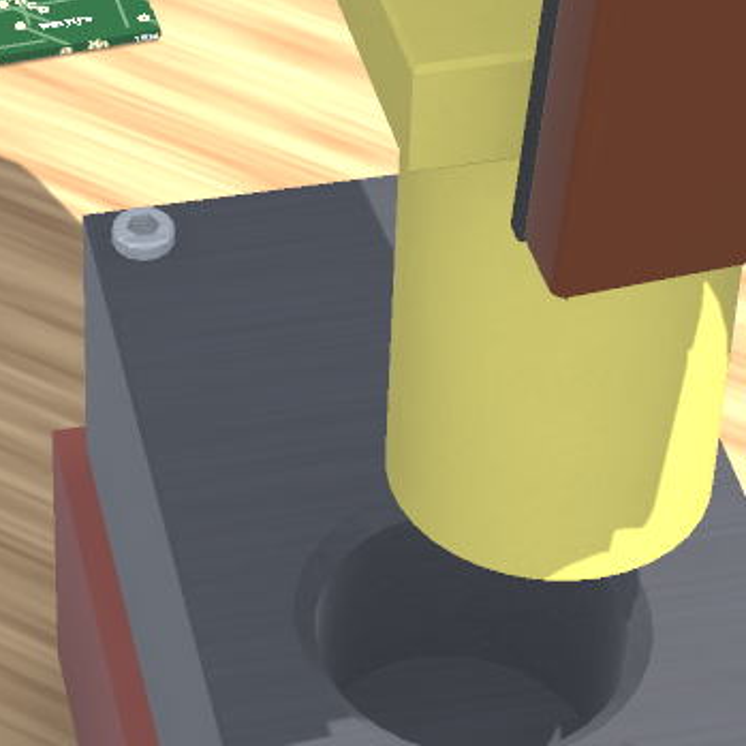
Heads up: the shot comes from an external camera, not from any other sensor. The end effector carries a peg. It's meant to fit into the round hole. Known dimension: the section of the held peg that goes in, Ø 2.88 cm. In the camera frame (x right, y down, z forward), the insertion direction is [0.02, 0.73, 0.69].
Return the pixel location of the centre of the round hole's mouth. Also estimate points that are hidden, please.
(472, 616)
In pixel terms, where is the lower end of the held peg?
(546, 480)
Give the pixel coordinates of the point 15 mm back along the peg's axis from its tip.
(558, 354)
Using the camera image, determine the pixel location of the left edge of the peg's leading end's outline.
(407, 465)
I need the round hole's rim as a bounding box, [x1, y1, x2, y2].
[316, 499, 630, 742]
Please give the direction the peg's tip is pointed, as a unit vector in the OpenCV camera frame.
[0.03, 0.77, 0.63]
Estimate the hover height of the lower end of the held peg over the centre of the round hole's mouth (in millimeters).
18.3
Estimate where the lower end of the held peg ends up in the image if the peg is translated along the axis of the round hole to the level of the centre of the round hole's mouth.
(529, 612)
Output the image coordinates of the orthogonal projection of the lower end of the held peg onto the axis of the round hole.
(487, 484)
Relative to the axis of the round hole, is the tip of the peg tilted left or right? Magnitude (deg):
2° right
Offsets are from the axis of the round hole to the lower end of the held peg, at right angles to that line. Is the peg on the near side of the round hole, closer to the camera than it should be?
No
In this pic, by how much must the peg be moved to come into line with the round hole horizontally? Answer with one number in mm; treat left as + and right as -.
+5.1 mm
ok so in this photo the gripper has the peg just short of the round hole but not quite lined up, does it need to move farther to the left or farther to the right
farther to the left
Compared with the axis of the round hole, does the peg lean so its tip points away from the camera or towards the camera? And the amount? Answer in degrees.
4° towards
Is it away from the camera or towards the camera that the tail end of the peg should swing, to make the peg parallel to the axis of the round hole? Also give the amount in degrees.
4° towards
